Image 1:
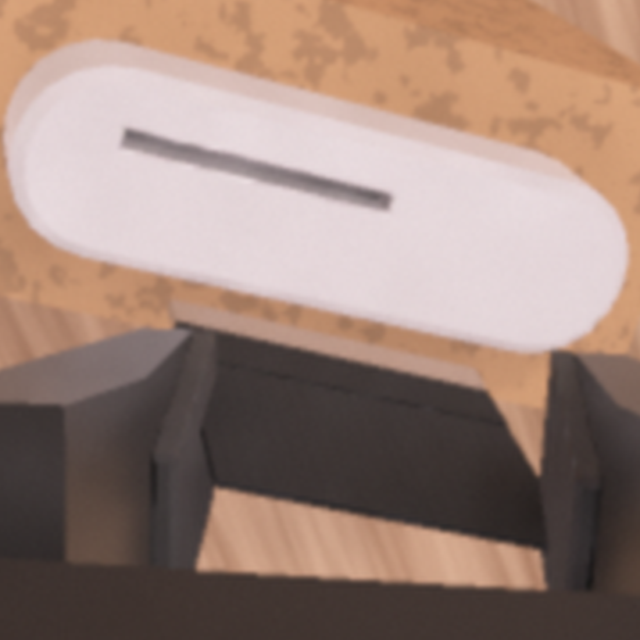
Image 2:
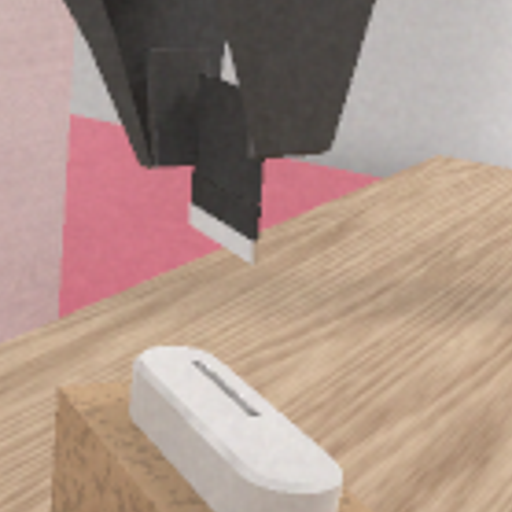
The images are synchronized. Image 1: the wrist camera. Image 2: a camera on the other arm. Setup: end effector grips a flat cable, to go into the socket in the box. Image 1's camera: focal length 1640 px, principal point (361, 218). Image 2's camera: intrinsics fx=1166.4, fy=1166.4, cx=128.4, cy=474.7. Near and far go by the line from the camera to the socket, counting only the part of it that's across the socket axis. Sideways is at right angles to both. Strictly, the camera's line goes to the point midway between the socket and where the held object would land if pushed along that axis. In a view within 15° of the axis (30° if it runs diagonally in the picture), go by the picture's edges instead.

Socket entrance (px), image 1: (261, 172)
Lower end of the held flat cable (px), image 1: (325, 340)
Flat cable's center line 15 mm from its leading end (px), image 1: (364, 427)
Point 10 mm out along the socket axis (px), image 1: (281, 204)
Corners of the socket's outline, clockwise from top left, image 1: (126, 129), (394, 195), (388, 213), (120, 148)
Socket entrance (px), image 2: (223, 386)
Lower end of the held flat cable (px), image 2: (221, 243)
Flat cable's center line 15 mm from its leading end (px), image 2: (227, 160)
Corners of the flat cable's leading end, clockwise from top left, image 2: (189, 224), (194, 223), (256, 263), (251, 264)
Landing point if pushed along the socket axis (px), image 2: (203, 390)
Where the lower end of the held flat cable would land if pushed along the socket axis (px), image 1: (259, 223)
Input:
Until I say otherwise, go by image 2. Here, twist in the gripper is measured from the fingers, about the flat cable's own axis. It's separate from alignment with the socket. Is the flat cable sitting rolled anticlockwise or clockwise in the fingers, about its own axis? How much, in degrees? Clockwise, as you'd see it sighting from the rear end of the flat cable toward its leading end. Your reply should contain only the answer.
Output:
17 degrees clockwise
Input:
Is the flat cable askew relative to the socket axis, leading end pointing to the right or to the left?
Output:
Right
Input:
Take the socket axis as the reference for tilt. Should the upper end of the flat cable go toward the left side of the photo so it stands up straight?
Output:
No
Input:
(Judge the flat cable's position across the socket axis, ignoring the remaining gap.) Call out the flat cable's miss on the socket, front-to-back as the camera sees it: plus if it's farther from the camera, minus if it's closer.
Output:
-3.6 mm
